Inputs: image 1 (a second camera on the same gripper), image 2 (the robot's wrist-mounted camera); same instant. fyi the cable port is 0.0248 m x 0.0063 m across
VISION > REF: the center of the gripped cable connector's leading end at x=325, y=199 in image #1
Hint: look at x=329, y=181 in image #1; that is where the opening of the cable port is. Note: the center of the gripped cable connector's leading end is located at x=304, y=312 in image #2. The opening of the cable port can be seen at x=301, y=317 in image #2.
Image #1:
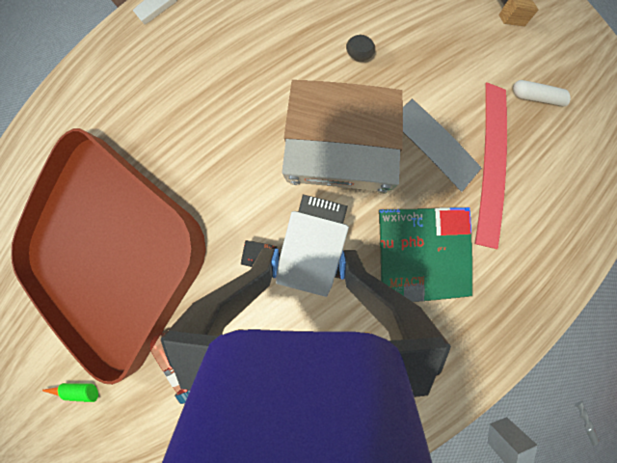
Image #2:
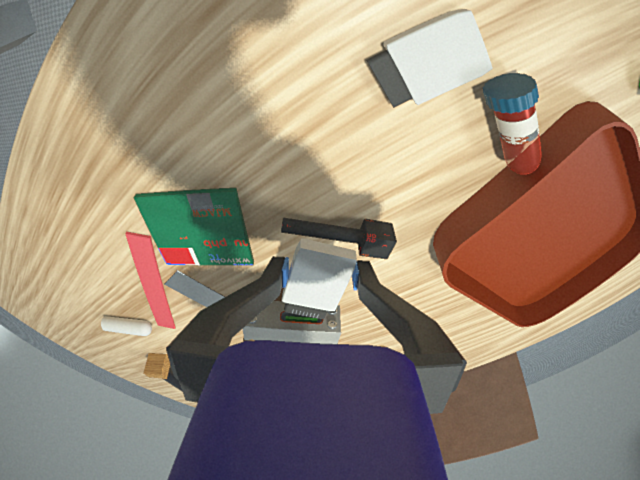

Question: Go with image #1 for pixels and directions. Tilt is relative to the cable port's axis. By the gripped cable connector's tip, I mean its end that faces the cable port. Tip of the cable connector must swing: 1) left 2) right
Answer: 1
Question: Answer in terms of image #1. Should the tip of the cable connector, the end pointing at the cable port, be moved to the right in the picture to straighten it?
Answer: No
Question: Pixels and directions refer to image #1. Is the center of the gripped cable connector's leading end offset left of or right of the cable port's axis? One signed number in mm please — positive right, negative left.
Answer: -1.1
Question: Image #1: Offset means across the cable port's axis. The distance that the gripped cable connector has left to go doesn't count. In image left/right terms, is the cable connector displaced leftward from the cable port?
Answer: Yes
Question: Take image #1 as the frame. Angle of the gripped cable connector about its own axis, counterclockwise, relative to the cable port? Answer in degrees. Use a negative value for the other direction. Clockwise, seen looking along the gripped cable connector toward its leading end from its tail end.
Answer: -2
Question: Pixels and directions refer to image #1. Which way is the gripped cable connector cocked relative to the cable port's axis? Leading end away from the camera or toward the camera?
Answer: toward
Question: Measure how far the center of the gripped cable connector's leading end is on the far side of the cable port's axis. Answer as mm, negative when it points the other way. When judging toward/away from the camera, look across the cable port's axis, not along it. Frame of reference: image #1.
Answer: -2.2
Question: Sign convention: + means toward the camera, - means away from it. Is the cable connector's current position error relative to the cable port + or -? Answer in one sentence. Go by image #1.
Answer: The error is +.
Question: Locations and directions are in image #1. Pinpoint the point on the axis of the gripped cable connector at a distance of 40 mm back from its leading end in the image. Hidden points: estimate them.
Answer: x=305, y=273
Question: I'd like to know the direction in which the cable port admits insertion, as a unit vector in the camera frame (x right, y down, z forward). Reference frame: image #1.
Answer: [0.10, -0.99, 0.07]
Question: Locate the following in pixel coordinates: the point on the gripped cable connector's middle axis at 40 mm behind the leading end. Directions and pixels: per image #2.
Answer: x=323, y=262
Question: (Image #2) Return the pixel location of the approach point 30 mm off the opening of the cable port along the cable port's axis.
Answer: x=305, y=289
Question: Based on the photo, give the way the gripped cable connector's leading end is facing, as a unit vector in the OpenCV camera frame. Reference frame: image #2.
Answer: [-0.26, 0.78, 0.57]
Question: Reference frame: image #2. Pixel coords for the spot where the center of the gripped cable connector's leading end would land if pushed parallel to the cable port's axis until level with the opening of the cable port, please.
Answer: x=303, y=321
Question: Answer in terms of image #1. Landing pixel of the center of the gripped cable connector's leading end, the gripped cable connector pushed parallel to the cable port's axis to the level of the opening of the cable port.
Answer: x=327, y=180
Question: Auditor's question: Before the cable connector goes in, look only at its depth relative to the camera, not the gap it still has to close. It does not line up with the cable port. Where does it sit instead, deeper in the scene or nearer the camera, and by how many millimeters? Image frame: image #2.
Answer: Nearer the camera, 2.1 mm
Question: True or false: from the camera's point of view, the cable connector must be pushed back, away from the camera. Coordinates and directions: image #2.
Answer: True
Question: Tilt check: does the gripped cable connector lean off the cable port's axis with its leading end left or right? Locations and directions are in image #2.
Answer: left
